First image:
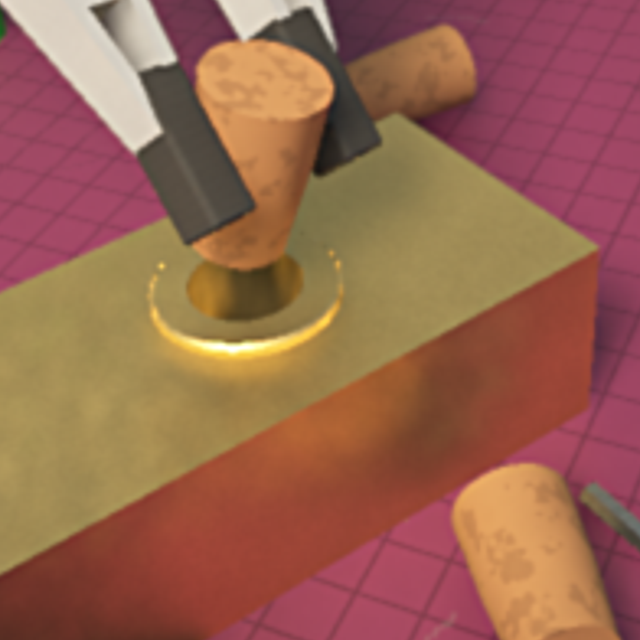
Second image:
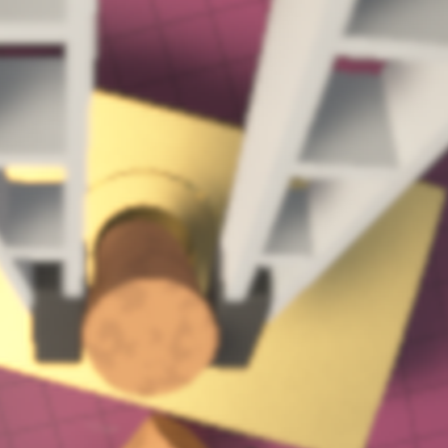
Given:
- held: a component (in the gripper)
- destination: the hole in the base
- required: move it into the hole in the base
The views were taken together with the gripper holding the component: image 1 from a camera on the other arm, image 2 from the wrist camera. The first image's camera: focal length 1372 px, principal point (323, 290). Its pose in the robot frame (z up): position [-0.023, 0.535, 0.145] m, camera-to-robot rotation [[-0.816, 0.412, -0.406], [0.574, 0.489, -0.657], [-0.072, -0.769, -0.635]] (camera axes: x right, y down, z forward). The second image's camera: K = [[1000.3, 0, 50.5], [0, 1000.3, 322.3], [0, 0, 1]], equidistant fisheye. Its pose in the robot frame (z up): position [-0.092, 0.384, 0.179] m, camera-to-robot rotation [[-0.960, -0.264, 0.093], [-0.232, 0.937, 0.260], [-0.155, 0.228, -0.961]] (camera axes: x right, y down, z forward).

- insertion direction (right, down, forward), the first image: [0.07, 0.77, 0.64]
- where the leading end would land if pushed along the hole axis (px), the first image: (243, 281)
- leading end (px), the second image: (139, 262)
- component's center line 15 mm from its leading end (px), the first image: (254, 141)
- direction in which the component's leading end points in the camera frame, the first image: [-0.18, 0.72, 0.67]
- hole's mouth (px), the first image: (245, 282)
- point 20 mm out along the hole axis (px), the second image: (132, 280)
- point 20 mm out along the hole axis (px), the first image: (227, 156)
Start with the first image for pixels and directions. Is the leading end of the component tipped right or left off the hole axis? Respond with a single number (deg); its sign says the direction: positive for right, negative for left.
-14
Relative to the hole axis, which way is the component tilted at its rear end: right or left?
right
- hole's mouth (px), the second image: (142, 255)
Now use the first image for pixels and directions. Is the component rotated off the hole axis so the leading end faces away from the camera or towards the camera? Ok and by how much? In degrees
5 degrees away
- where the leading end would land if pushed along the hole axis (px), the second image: (142, 253)
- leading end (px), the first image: (237, 235)
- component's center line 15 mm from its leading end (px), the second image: (145, 307)
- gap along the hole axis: 7.7 mm
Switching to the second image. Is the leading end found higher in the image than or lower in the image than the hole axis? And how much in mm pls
0.3 mm higher
